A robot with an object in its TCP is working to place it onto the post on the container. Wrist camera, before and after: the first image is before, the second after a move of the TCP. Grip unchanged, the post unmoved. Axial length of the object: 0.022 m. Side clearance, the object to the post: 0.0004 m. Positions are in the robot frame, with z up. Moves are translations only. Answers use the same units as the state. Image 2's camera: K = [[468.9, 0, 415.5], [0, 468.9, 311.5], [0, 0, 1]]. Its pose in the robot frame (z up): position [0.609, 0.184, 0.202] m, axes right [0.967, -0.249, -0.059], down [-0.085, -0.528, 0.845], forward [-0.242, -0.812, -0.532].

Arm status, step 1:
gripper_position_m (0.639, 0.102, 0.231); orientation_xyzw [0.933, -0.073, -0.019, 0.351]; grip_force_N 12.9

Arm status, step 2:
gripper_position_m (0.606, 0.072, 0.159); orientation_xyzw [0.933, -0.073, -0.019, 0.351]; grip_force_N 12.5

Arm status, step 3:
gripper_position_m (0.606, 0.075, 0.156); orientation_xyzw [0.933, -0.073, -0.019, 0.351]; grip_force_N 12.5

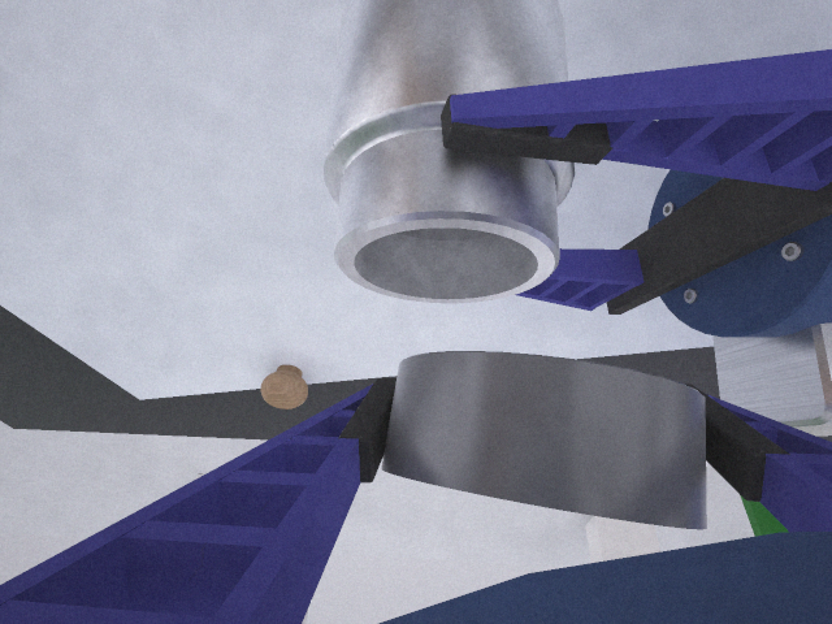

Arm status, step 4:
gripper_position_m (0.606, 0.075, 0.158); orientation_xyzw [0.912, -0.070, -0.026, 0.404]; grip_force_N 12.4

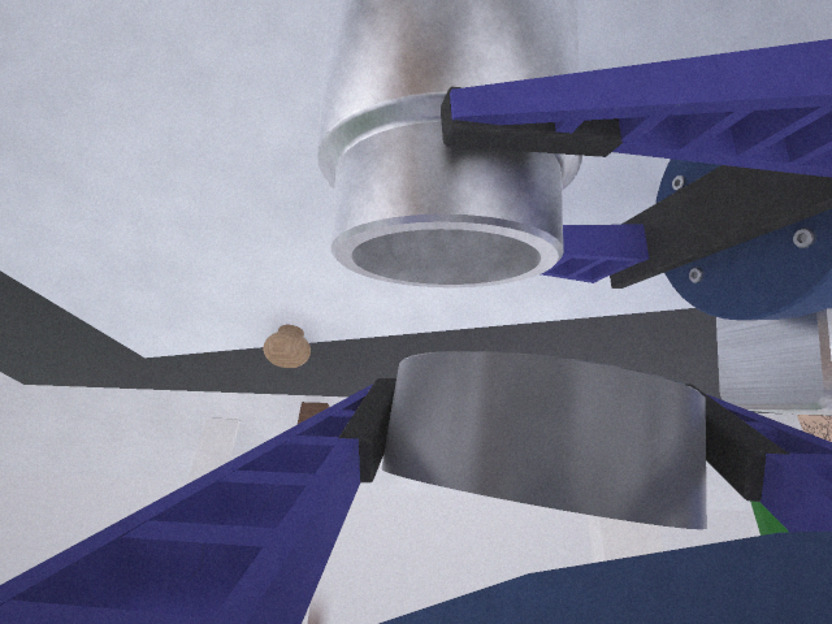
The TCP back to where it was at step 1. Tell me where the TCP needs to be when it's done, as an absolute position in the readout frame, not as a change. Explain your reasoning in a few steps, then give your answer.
Now at (0.606, 0.075, 0.158)
Move by (0.033, 0.027, 0.073)
x: 0.606 + 0.033 = 0.639
y: 0.075 + 0.027 = 0.102
z: 0.158 + 0.073 = 0.231
Answer: (0.639, 0.102, 0.231)
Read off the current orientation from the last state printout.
[0.912, -0.070, -0.026, 0.404]
